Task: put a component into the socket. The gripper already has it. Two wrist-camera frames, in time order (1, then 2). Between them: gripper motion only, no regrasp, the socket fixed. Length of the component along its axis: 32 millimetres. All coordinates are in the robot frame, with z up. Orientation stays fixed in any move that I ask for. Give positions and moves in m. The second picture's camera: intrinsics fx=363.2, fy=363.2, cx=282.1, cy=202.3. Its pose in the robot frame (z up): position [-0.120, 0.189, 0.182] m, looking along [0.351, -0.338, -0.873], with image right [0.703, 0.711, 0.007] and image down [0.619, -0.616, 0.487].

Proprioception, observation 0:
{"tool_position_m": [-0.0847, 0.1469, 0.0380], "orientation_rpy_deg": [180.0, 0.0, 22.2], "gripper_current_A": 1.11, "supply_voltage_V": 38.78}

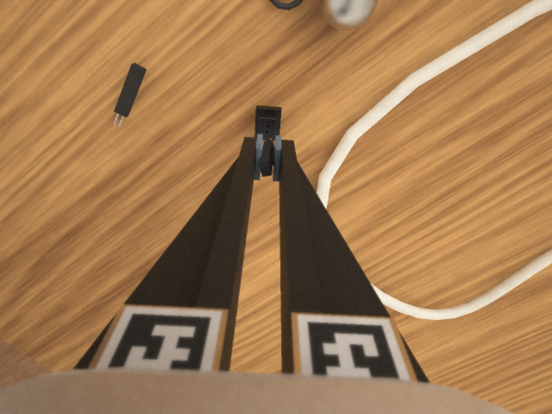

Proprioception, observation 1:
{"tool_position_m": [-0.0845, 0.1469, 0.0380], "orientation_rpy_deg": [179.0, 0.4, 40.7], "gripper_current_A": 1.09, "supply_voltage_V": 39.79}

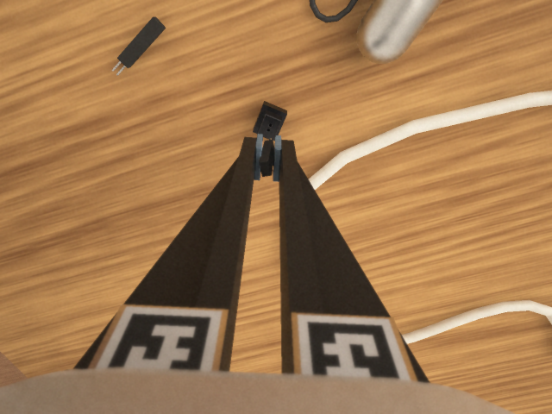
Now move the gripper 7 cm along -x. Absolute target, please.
[-0.1545, 0.1469, 0.0380]
